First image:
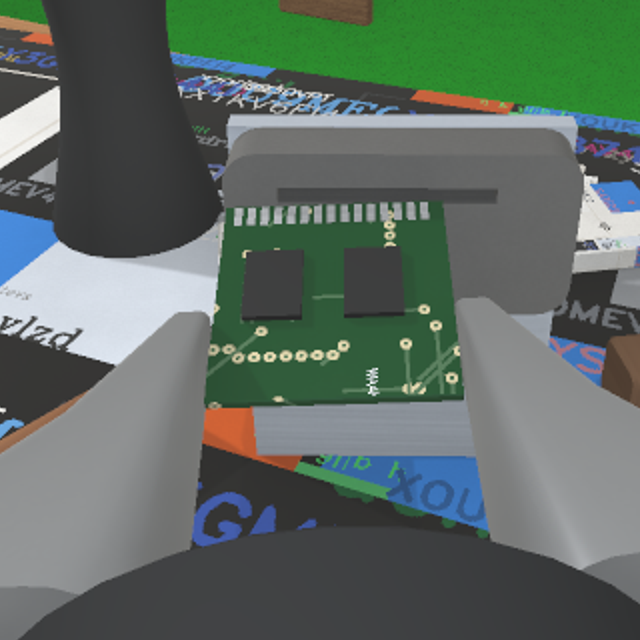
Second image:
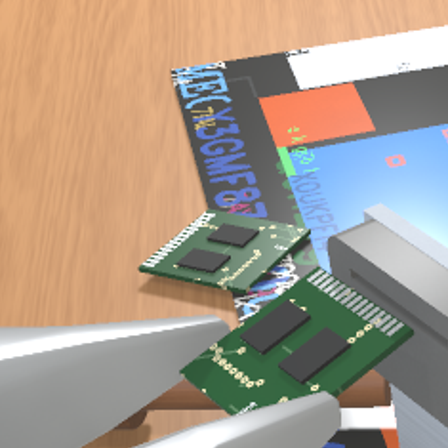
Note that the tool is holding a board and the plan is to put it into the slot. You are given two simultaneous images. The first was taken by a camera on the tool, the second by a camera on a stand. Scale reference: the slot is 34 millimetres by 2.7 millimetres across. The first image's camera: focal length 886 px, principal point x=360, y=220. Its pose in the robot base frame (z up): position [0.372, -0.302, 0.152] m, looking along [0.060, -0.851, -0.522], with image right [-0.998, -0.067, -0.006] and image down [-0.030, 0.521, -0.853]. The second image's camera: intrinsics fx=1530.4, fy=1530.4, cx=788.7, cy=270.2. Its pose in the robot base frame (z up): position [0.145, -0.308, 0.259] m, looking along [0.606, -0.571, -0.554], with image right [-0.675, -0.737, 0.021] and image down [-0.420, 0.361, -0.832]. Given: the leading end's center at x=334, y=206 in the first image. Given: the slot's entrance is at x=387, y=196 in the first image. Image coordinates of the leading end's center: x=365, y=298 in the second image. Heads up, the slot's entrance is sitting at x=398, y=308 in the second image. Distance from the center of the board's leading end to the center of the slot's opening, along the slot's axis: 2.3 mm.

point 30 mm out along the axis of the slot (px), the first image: x=389, y=315
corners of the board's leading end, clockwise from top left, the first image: x=226, y=206, x=442, y=199, x=442, y=206, x=227, y=214
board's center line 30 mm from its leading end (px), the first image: x=333, y=373
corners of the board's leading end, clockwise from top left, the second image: x=318, y=265, x=412, y=328, x=415, y=333, x=321, y=271
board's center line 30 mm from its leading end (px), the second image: x=242, y=394
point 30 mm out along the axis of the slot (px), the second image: x=259, y=372
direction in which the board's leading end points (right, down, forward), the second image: [0.66, -0.60, 0.45]
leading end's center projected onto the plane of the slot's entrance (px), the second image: x=375, y=294
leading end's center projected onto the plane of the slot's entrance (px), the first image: x=335, y=199
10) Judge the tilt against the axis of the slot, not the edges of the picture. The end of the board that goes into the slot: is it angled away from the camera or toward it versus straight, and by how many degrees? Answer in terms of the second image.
Toward the camera, 8°
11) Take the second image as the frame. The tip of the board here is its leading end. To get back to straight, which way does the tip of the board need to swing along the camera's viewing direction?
Away from the camera
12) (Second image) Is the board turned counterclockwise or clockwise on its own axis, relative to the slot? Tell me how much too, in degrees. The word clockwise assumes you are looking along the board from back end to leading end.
counterclockwise, 1°
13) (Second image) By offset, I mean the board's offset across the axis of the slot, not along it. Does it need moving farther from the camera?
No.
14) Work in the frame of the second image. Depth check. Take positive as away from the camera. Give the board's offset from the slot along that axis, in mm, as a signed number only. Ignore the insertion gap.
+6.7
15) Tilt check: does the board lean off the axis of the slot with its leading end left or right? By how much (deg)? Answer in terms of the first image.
left, 2°
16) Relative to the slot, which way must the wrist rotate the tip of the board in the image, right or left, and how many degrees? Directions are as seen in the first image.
Right, 2 degrees
